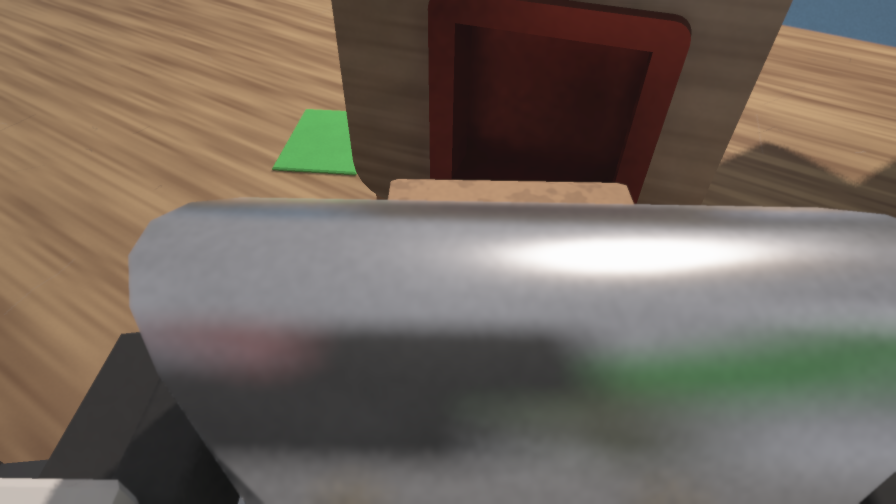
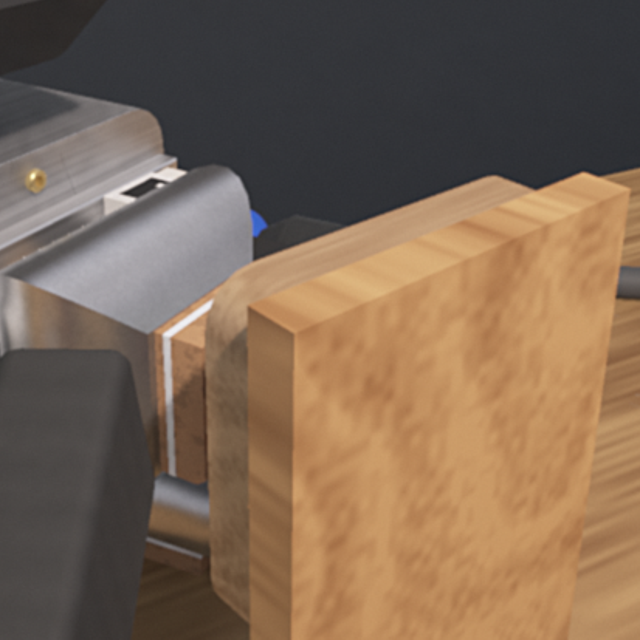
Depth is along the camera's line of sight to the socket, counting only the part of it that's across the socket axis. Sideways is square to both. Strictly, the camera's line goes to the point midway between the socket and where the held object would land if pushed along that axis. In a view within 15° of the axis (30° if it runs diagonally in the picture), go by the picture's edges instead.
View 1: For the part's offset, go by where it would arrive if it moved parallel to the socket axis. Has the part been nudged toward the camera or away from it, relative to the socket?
Away from it

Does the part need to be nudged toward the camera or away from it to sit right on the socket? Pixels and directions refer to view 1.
Toward it

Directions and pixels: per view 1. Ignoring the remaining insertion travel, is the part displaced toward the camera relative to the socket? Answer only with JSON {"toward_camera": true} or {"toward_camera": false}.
{"toward_camera": false}

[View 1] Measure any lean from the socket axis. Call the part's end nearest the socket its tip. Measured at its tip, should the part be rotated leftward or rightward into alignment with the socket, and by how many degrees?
Rightward, 18.3°

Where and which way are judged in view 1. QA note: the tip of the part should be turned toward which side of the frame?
Right

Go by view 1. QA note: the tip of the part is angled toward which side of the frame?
Left
